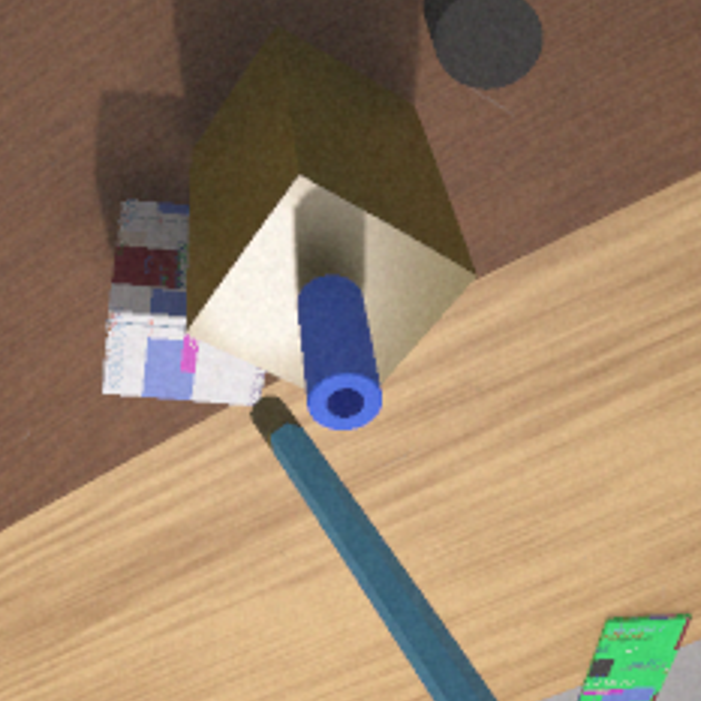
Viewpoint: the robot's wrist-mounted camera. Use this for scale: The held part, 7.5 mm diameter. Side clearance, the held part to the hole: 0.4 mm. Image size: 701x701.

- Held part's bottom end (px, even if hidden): (266, 409)
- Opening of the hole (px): (345, 403)
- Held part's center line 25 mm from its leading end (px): (310, 472)
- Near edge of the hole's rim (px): (344, 388)
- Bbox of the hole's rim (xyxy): [326, 388, 364, 417]
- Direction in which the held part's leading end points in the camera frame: [-0.30, -0.59, 0.75]
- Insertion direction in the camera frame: [-0.02, -0.76, 0.65]
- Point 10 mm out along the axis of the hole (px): (349, 433)
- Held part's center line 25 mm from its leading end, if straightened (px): (271, 497)
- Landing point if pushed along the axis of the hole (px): (264, 371)
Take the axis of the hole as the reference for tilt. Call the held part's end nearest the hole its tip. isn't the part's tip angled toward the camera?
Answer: no
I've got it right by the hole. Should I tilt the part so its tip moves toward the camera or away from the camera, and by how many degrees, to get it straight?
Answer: Tip toward the camera, 9°
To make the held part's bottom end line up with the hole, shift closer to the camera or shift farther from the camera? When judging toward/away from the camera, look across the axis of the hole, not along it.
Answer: Farther
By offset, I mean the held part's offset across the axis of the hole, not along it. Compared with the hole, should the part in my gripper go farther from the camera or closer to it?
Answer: It should go farther from the camera.
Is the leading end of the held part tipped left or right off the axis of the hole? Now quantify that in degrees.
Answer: 17 deg left
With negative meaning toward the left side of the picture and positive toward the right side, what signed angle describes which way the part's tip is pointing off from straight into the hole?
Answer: -17°
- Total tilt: 20 deg
